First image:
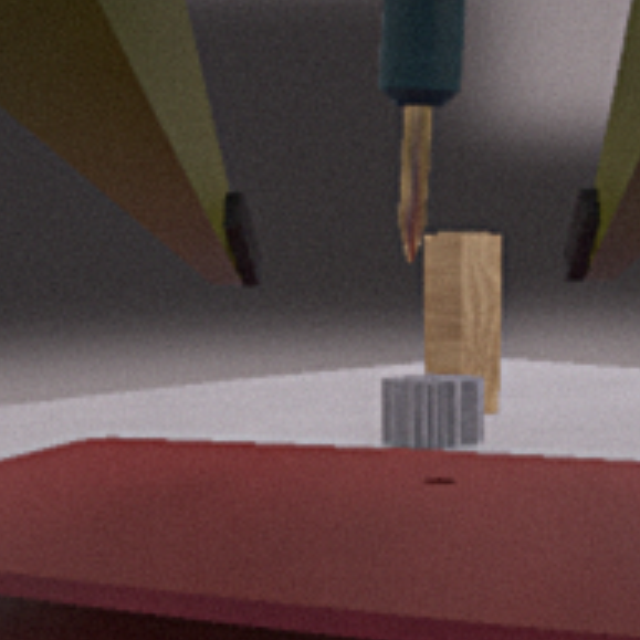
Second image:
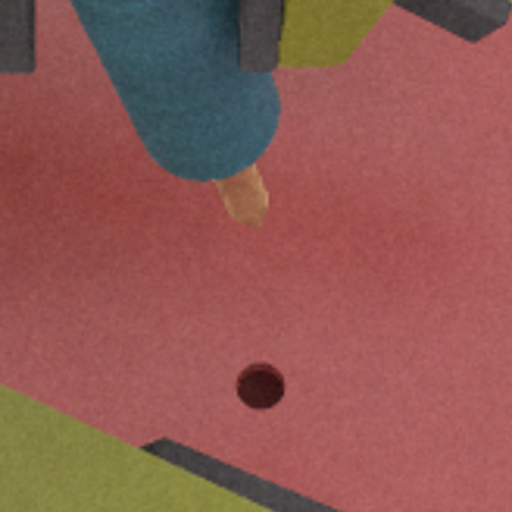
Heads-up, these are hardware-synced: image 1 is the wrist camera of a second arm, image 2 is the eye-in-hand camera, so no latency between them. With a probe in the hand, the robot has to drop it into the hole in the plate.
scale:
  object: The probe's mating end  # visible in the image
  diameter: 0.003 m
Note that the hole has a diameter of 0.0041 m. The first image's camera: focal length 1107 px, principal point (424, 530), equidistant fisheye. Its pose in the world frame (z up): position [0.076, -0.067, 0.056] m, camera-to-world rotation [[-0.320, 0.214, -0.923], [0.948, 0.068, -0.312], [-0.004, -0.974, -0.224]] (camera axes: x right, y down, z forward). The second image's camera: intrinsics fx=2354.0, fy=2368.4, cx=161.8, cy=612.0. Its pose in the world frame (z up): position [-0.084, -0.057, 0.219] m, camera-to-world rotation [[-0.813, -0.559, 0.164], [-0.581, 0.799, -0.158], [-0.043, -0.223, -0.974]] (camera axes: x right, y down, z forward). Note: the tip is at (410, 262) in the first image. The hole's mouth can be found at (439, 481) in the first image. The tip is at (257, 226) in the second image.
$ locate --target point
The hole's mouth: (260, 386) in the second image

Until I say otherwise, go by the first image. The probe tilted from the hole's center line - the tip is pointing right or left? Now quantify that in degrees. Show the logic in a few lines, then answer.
Tip at (410, 262)
20 mm back along its center line: (419, 90)
If it were straight, that would be at (409, 92)
The difference has a component of 10.0 px right
At about 8.77 px/mm, that's 10.0 / 8.77 = 1.1 mm
Its back end leans asin(1.1 / 20) = 3° that way, so its tip points left
Answer: Left, 3 degrees
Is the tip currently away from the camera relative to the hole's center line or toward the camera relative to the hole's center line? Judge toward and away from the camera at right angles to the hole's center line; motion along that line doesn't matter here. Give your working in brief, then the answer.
The first image: tip at (410, 262), hole at (439, 481)
The second image: tip at (257, 226), hole at (260, 386)
Let g be the gap along the axis, d the offset away from the first image's camera, and s the offset to the right in the first image
s ≈ -3.3 mm
In the first image it looks 25.4 mm out along the axis: 0.98 g + 0.18 d = 25.4
In the second image it looks -0.1 mm across the axis (right is positive): 0.96 d - 0.29 s = -0.1
Solving: g = 26.1 mm, d = -1.1 mm
Answer: Toward
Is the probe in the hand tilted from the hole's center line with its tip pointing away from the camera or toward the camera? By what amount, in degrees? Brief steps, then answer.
If it were straight, the probe would be seen about 91° from end-on
It's seen about 83° from end-on
Its back end leans 91 - 83 = 8° toward the camera, so its tip points away from the camera
Answer: Away, 8 degrees
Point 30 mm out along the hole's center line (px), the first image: (438, 228)
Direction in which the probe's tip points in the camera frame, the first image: [-0.05, 0.93, 0.36]
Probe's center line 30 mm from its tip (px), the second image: (180, 46)
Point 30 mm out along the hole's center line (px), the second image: (259, 251)
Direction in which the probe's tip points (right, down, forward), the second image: [0.20, 0.21, 0.96]
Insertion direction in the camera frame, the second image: [0.04, 0.22, 0.97]
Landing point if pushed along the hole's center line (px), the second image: (258, 346)
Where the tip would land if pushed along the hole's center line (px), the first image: (411, 483)
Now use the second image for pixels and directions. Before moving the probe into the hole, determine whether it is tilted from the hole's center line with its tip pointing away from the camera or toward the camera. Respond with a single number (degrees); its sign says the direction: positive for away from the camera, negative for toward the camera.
1
